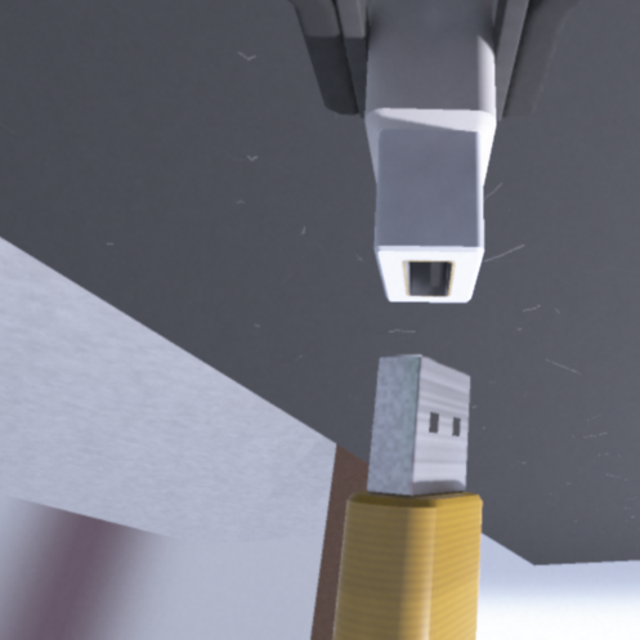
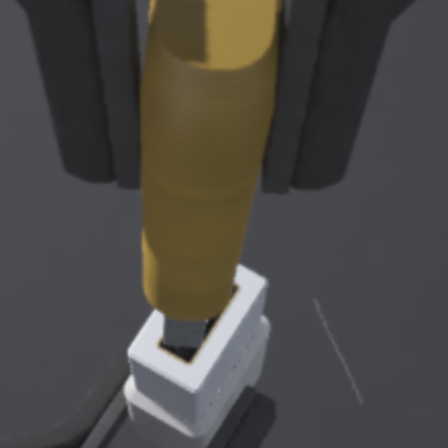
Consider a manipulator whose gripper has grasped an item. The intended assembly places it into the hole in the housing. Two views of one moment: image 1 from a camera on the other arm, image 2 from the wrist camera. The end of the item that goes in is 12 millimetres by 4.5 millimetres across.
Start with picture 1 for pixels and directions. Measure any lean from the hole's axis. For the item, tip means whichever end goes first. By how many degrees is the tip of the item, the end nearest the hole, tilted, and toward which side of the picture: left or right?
3° to the right
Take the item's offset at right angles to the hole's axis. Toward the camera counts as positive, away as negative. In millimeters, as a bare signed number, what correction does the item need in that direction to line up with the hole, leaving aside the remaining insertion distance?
-2.6
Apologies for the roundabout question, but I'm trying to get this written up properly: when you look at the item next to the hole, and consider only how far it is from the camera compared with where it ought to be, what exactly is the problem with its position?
It's too close to the camera
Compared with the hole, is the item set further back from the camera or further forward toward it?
Further forward
